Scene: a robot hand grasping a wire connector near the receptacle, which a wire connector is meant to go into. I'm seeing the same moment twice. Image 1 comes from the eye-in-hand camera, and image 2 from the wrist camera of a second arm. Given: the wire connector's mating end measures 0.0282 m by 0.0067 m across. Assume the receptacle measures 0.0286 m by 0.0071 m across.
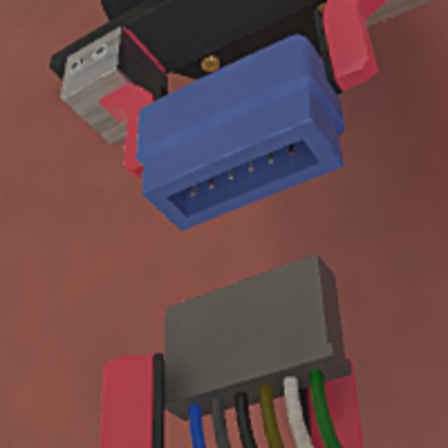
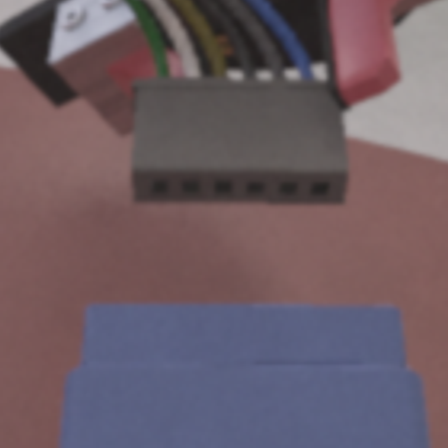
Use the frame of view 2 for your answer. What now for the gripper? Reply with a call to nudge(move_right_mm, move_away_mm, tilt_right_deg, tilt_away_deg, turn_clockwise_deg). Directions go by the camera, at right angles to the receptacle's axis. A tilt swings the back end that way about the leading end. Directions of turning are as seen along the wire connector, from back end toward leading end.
nudge(0.1, 0.1, 0, 0, 0)
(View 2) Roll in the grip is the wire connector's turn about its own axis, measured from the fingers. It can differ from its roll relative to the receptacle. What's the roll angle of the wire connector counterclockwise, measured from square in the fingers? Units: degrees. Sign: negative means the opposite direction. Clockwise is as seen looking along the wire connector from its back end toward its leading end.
32
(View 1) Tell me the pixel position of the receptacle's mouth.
[241, 179]
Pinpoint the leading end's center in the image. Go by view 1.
[247, 290]
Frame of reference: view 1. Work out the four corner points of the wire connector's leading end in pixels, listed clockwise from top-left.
[165, 307], [317, 252], [334, 273], [187, 324]
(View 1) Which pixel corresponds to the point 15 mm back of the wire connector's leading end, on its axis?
[252, 371]
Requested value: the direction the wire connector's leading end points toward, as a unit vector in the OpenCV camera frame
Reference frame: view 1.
[-0.01, -0.88, 0.48]
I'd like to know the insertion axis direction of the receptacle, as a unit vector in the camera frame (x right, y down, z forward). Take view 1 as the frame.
[-0.01, -0.88, 0.48]
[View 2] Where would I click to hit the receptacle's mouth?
[242, 339]
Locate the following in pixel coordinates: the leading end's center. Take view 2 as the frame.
[239, 187]
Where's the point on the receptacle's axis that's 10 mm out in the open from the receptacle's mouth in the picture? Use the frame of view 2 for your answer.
[241, 273]
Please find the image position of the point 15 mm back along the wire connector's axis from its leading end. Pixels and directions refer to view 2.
[238, 111]
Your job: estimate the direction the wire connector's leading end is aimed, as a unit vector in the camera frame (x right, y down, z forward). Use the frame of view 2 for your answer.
[0.00, 0.86, -0.51]
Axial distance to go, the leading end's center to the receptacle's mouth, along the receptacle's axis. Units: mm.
24.5 mm
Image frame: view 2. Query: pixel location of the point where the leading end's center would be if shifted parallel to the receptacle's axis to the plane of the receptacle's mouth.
[241, 338]
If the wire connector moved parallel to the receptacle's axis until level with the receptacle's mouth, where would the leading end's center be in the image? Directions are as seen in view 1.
[241, 179]
